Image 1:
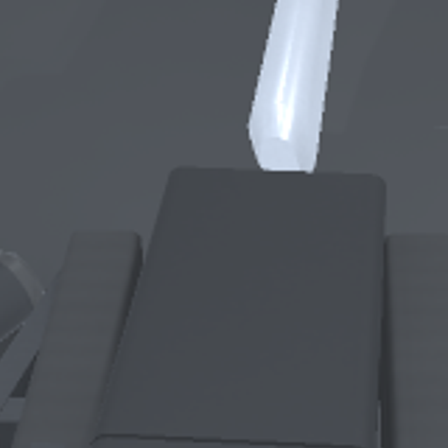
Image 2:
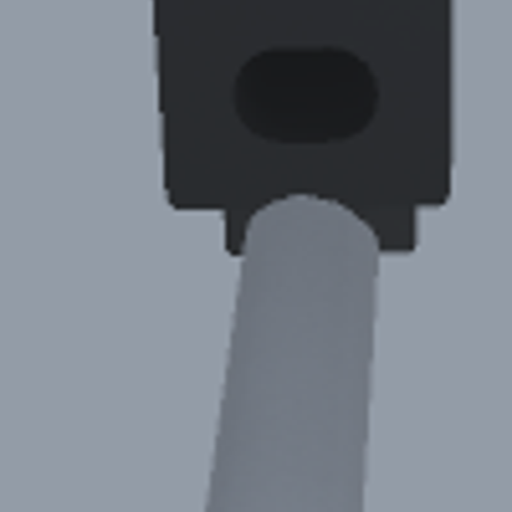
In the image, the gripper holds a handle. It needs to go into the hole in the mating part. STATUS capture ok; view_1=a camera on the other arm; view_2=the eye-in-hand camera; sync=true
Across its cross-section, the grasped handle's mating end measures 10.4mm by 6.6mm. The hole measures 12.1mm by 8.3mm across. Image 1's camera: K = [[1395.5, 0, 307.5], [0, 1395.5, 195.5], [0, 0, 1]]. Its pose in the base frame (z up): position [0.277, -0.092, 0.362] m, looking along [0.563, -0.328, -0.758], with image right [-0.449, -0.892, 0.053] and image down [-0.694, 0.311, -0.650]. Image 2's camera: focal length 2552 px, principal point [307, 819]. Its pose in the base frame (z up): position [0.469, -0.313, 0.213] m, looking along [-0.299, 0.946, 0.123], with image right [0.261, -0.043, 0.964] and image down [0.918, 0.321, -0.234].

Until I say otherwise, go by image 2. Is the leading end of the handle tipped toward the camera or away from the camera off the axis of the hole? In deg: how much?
0.0°
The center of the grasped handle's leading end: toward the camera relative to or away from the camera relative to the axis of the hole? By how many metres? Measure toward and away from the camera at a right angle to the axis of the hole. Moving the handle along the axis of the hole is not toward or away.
Away, 0.002 m
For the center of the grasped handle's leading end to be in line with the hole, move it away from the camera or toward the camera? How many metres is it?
Toward, 0.002 m
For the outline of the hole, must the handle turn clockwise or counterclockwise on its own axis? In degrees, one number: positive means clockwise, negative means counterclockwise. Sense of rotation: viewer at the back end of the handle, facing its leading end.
-14.1
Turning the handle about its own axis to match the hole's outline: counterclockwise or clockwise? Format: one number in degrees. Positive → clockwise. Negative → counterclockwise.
-14.1
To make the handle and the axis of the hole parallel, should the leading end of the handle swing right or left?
Left
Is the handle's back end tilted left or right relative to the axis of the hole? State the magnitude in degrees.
Left, 1.7°
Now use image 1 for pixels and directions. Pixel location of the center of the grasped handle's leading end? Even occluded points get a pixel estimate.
[279, 161]
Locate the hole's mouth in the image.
[278, 274]
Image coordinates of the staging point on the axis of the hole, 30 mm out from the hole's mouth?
[301, 119]
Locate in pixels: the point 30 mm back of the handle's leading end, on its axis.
[300, 42]
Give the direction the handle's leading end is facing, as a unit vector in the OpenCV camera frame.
[-0.07, 0.53, -0.85]
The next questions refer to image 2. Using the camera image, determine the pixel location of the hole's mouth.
[305, 95]
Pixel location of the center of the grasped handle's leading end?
[314, 221]
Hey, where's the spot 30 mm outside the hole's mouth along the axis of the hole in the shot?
[296, 271]
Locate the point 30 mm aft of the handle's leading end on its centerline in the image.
[293, 427]
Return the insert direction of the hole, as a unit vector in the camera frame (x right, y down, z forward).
[0.02, -0.65, 0.76]
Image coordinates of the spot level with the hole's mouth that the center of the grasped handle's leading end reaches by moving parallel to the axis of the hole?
[319, 113]
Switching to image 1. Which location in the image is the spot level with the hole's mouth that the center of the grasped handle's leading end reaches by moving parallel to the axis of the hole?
[261, 265]
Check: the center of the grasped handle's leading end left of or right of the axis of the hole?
Left
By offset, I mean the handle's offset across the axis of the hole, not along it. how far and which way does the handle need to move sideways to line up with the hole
2 mm right
